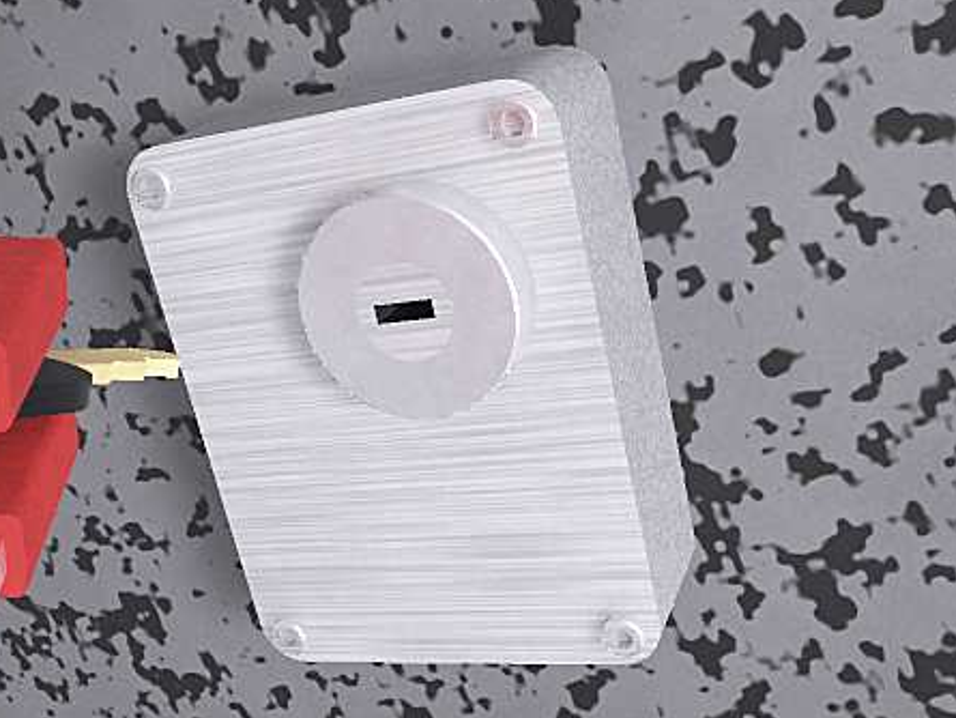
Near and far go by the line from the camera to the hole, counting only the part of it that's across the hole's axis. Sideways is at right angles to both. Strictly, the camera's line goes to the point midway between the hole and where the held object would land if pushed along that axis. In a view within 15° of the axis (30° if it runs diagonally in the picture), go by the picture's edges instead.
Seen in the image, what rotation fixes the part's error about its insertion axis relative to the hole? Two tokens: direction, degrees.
anticlockwise 16.8
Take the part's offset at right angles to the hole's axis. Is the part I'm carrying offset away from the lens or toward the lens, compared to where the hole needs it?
It's offset away from the lens.
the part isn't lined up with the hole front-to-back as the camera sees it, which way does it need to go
forward, toward the camera
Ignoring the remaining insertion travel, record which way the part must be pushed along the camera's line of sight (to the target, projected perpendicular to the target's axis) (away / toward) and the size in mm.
Toward, 15 mm
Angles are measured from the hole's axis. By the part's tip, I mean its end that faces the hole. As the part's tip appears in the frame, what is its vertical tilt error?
Tip tilted down
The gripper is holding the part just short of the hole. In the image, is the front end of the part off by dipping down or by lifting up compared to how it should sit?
down
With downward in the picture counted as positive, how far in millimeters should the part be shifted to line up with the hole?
+13 mm
